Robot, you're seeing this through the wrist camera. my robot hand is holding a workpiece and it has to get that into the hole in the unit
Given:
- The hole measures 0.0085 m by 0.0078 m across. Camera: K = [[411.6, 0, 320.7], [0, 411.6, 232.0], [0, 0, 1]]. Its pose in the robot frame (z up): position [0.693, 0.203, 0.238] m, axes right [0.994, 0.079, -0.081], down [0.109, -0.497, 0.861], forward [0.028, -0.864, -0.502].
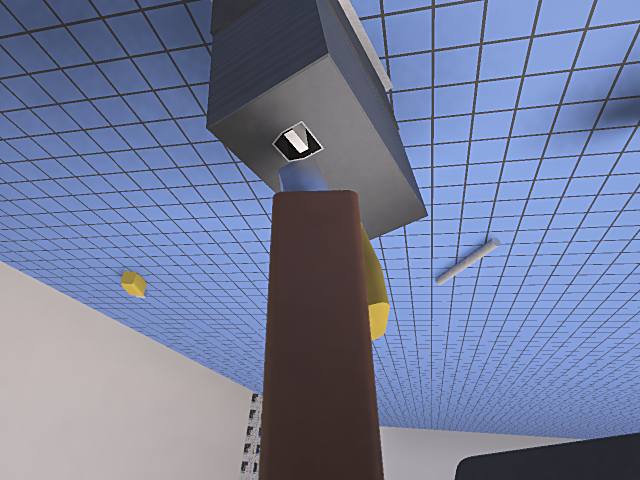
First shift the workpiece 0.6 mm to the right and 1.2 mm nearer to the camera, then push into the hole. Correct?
No. That move goes the wrong way. Tilt the workpiece's tail end 8° to the left and 5° further from the camera, pivoting on its tip. Roll it 30° anticlockwise, as seen from its tail end. Shift the workpiece 0.6 mm to the right and 1.2 mm further from the camera. Then guide it straight in.

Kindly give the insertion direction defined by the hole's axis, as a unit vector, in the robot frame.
[-0.19, -0.13, -0.97]

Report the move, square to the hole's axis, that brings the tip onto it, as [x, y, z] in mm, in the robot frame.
[0.8, -1.1, 0.0]

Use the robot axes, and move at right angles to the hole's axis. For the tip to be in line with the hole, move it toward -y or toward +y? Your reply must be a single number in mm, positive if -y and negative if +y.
1.1

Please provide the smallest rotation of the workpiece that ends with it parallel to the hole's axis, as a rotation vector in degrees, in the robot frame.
[6, -8, 0]
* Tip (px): (297, 176)
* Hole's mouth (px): (296, 144)
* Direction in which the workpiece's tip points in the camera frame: [-0.26, -0.71, 0.66]
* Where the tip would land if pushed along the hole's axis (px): (293, 140)
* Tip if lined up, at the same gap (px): (301, 180)
